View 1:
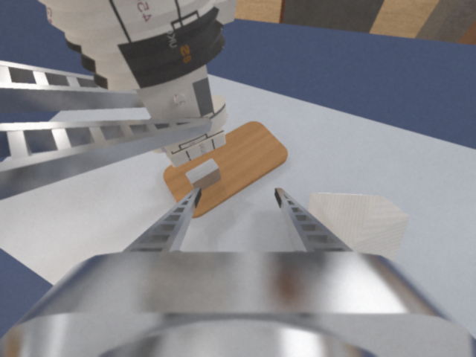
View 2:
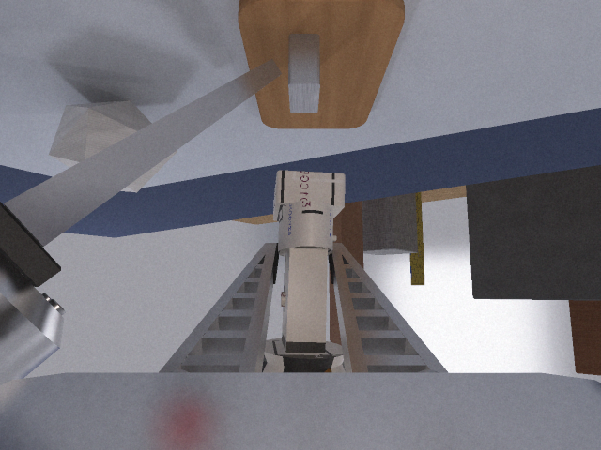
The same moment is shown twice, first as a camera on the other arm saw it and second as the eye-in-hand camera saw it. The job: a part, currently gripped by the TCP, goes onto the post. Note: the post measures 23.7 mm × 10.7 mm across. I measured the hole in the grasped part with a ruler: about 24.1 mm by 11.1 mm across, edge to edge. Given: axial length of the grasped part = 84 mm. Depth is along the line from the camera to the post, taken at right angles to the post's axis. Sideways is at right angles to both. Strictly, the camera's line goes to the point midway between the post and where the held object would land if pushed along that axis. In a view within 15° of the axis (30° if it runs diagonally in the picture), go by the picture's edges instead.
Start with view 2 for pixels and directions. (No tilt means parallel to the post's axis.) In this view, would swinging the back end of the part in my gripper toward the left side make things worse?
Yes
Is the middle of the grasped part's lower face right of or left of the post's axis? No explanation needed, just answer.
right
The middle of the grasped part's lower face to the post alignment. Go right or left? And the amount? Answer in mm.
left, 1 mm
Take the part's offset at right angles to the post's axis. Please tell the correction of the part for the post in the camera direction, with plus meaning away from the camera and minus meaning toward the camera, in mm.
-2 mm
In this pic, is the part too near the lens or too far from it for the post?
Too far
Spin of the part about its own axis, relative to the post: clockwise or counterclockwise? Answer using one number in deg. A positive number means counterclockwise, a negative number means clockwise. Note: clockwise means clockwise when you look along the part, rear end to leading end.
-5
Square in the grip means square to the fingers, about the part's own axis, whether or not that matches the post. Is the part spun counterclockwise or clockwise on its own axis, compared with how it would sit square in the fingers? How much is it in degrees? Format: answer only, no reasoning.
clockwise, 5°
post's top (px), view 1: (202, 170)
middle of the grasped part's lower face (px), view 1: (193, 143)
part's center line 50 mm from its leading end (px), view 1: (167, 69)
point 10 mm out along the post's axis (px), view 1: (199, 163)
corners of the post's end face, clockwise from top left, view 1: (184, 173), (212, 157), (219, 167), (191, 183)
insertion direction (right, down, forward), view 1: [0.04, 0.47, 0.88]
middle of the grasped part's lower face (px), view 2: (306, 184)
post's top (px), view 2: (304, 99)
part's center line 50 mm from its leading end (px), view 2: (301, 330)
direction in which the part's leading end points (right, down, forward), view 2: [0.03, -0.99, 0.16]
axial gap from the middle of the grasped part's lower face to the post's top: 31 mm
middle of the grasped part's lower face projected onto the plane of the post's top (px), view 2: (306, 101)
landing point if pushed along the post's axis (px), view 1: (203, 168)
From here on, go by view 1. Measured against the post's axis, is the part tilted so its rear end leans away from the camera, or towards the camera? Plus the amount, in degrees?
towards, 2°
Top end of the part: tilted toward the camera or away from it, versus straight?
Toward
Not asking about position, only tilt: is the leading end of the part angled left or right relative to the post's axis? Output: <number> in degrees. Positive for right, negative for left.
0
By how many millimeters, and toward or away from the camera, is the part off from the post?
1 mm away from the camera.
